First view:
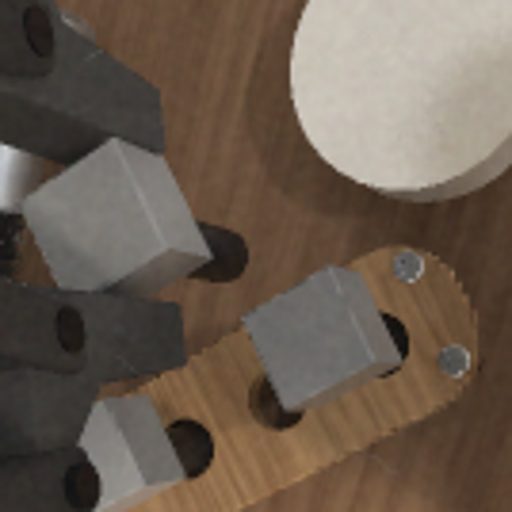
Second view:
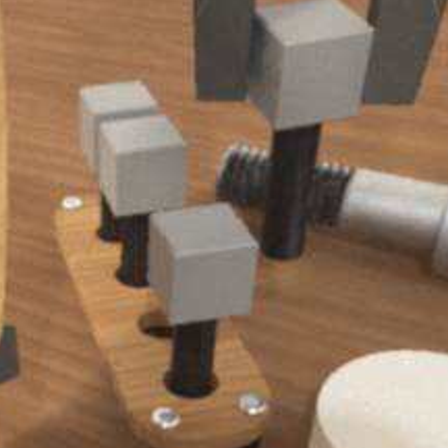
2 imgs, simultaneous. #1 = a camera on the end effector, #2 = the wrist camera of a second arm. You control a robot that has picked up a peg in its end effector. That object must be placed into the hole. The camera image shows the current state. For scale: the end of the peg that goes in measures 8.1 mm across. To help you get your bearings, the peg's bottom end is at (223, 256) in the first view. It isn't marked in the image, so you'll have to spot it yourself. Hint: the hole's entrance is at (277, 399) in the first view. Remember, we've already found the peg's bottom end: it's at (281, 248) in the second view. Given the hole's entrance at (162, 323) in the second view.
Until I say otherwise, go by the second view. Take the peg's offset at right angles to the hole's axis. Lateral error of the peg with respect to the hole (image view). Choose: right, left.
Right

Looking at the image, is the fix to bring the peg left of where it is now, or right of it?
The fix is to bring it left.

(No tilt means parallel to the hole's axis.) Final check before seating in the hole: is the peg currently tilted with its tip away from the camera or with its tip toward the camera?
It is tilted with its tip 3° away from the camera.

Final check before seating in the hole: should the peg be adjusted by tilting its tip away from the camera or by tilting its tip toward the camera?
It should be adjusted by tilting its tip 3° toward the camera.

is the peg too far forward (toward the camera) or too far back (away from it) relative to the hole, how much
too far forward, 1 mm

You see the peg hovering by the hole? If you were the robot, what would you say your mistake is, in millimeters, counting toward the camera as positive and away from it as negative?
+1 mm
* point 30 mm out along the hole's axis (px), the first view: (203, 403)
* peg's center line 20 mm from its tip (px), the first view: (171, 243)
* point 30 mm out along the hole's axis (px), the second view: (168, 196)
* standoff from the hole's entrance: 21 mm
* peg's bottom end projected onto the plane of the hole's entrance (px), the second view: (269, 335)
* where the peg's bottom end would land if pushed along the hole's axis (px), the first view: (272, 268)
